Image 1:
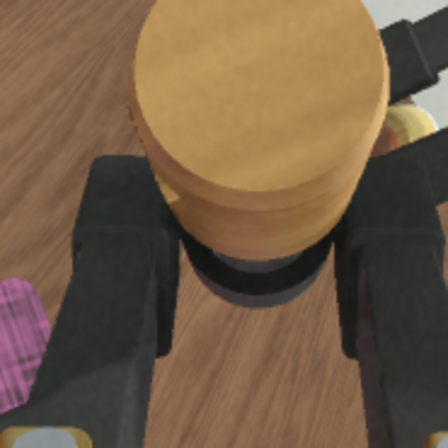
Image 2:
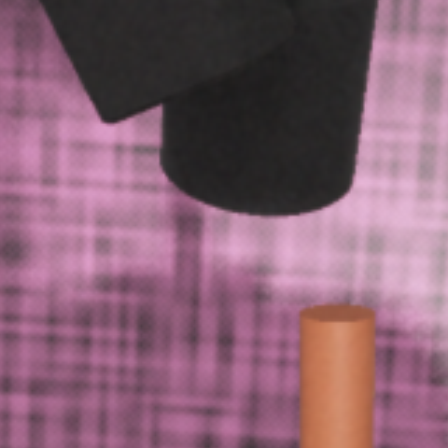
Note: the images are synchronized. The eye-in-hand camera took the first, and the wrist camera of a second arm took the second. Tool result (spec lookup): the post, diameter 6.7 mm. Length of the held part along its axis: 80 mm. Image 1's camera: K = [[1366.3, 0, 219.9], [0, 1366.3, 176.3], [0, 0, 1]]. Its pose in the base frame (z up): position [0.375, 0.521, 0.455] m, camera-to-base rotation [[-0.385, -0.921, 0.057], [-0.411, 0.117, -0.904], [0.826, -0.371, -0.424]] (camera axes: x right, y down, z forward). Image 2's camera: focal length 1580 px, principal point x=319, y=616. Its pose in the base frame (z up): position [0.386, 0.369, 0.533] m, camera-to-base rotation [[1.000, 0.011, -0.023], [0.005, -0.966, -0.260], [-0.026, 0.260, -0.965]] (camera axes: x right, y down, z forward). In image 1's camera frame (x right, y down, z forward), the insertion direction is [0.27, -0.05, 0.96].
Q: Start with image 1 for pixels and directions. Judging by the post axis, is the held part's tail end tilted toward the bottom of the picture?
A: no
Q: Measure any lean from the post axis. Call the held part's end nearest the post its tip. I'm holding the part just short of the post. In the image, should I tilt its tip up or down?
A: Up
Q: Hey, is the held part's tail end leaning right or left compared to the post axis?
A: right
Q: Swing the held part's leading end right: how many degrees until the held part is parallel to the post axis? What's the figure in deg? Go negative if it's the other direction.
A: 14
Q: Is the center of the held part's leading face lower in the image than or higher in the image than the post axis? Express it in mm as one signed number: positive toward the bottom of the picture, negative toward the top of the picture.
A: 9.6
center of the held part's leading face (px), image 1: x=257, y=236
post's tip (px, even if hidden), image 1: x=305, y=154
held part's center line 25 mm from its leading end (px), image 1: x=257, y=204
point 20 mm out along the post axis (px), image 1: x=269, y=161
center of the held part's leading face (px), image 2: x=257, y=169
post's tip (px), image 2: x=337, y=313
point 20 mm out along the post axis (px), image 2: x=338, y=75
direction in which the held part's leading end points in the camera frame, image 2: [-0.11, 0.73, 0.68]
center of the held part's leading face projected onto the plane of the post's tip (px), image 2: x=259, y=293
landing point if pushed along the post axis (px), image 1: x=278, y=228
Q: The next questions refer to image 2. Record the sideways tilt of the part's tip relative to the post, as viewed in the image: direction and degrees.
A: Left, 6°
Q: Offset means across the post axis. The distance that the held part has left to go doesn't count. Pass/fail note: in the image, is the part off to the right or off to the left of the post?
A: Off to the left
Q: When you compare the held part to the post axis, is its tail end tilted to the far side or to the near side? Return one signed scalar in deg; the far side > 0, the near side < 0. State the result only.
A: -18
